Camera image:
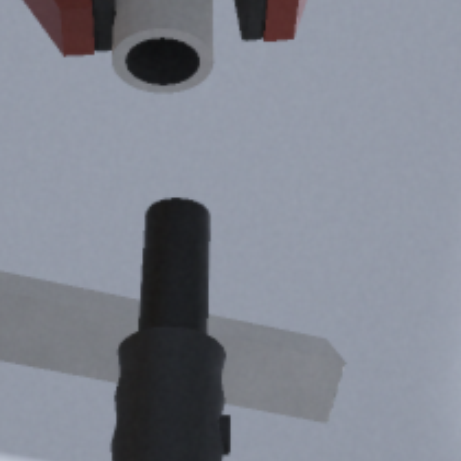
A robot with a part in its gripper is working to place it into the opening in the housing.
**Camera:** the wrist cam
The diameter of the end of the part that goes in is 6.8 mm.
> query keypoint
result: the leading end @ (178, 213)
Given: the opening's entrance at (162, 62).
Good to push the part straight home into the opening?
No. Tilt the part's rear end 3° toward the viewer, pivoting on its leading end. Move the part 1.8 mm to the left and 10.1 mm toward the viewer. Then guide it straight in.
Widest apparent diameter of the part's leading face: 65 px
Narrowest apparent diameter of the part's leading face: 32 px
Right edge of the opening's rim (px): (200, 62)
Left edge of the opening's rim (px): (125, 61)
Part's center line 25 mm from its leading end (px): (167, 450)
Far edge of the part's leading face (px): (177, 229)
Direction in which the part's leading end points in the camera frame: [0.03, -0.80, 0.60]
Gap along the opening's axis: 12.1 mm
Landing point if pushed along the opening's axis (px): (178, 120)
